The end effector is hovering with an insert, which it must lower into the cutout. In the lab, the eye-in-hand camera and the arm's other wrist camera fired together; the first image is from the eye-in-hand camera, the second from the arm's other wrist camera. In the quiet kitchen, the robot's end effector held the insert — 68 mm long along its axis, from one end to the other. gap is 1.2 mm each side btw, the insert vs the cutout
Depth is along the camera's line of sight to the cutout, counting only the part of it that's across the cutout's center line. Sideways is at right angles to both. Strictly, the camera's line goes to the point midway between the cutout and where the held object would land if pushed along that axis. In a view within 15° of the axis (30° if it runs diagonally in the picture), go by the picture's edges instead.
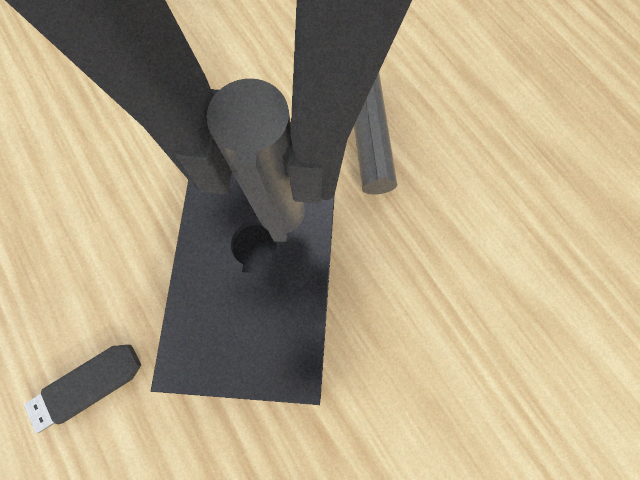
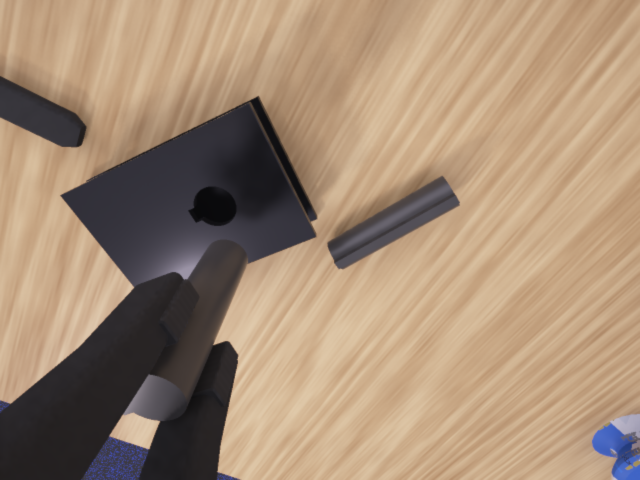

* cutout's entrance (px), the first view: (253, 243)
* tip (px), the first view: (281, 211)
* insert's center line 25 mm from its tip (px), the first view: (272, 187)
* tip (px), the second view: (226, 258)
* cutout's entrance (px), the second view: (215, 206)
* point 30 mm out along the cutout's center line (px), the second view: (195, 235)
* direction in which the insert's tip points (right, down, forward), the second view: [0.06, -0.48, 0.88]
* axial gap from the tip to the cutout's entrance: 28 mm
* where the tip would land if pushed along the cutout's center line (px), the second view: (240, 228)
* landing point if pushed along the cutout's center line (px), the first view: (287, 234)

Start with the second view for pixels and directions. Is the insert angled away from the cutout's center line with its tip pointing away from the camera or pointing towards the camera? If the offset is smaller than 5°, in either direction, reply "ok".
ok

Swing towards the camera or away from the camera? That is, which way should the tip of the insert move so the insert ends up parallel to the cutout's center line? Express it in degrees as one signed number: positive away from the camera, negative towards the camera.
+3

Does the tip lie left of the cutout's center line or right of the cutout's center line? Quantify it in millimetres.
15 mm right

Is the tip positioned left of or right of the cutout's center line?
right

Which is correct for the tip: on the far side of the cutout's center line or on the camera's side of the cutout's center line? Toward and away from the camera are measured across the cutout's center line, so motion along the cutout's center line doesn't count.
far side

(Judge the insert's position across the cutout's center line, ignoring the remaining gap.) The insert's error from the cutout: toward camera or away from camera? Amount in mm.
Away from camera, 3 mm.

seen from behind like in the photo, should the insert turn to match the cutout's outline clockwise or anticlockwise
clockwise

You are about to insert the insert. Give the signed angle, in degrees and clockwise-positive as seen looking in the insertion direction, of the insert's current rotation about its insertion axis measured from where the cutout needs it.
-3°

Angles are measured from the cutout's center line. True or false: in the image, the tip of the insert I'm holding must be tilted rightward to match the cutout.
False

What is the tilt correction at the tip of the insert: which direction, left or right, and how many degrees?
Left, 2°
